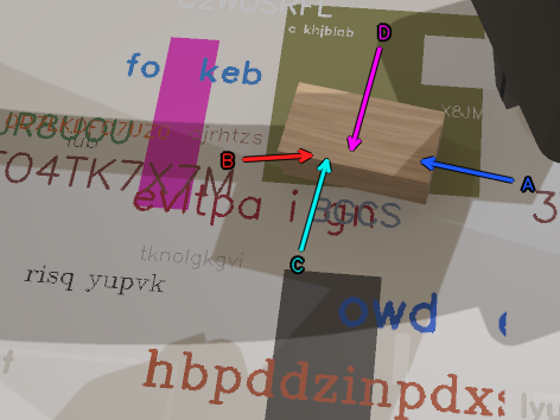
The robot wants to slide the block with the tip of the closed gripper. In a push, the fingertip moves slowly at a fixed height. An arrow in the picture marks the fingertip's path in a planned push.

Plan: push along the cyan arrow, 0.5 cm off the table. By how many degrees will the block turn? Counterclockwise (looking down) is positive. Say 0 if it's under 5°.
-28
